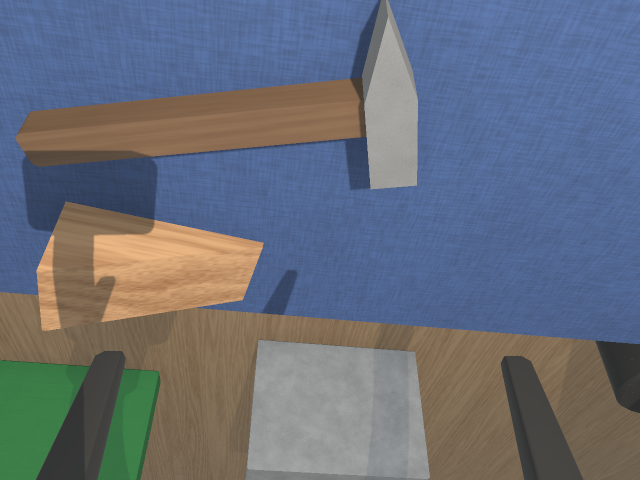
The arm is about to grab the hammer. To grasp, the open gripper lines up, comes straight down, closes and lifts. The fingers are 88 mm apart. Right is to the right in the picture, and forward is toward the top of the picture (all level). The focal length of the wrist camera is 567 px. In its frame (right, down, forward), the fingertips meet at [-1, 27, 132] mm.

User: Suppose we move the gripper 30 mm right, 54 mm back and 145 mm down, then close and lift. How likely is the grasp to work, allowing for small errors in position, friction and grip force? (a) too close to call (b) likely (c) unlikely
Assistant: a
